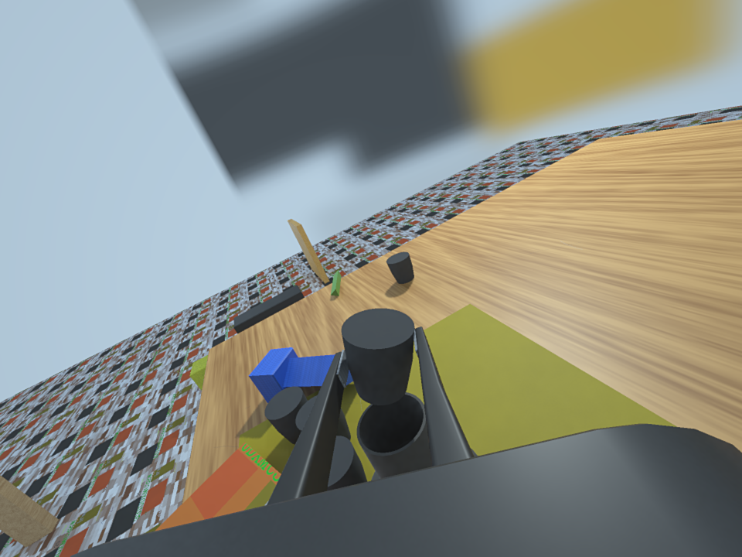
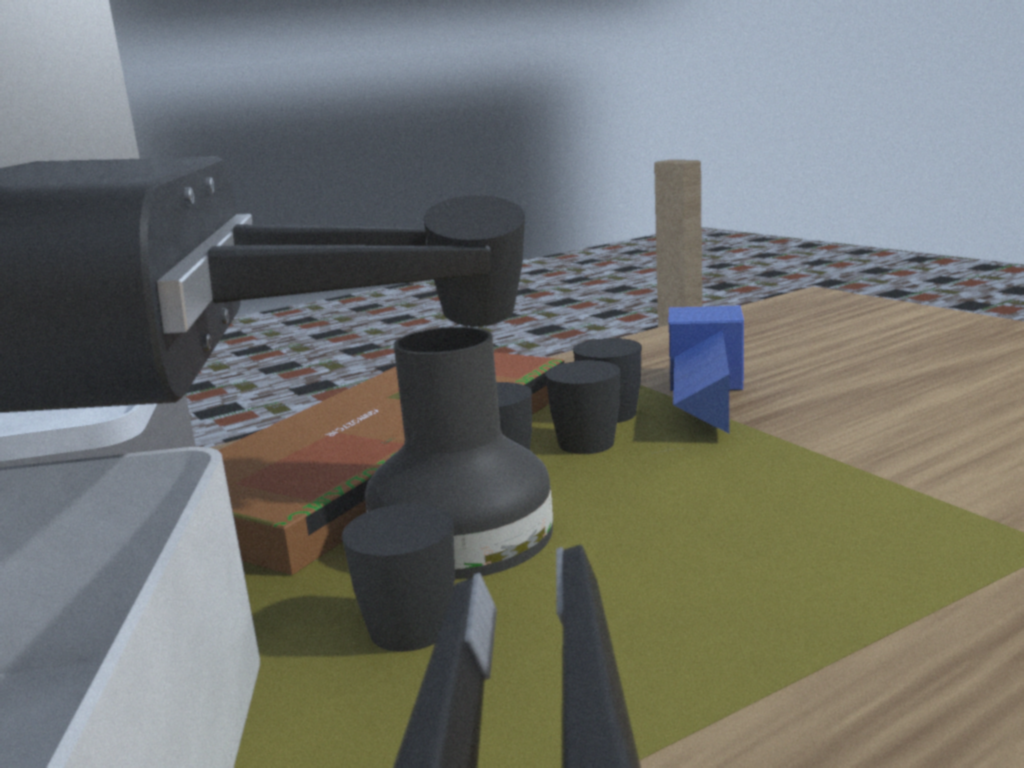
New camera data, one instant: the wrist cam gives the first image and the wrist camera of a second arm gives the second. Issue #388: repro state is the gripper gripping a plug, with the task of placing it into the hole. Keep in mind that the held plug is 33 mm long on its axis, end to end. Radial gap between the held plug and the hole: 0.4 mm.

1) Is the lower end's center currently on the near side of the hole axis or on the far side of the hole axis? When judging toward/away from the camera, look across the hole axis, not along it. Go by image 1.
Far side

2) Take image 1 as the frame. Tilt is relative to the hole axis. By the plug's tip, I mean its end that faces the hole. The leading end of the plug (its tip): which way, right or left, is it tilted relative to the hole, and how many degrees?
Left, 17.0°

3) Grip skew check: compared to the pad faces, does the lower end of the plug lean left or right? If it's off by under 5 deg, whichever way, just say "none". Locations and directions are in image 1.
Left

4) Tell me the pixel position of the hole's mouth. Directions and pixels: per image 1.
(390, 420)

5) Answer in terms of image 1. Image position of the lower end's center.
(381, 385)

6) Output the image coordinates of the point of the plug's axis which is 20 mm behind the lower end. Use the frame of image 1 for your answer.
(379, 351)

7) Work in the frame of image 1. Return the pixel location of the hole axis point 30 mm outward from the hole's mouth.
(365, 371)

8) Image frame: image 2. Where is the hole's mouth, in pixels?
(443, 339)

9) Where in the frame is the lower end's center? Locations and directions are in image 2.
(478, 307)

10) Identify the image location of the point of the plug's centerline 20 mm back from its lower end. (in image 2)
(475, 253)

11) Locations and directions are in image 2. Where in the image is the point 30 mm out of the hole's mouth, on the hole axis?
(434, 249)

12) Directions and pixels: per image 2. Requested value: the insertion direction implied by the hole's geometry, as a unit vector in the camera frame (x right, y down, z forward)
[0.07, 0.95, 0.31]

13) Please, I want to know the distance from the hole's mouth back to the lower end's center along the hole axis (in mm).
9.3 mm

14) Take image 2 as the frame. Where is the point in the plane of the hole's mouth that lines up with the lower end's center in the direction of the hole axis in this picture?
(480, 334)

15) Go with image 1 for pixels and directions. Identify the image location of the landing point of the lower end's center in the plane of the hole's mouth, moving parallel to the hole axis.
(388, 399)

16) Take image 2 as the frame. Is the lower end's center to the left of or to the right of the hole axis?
Right
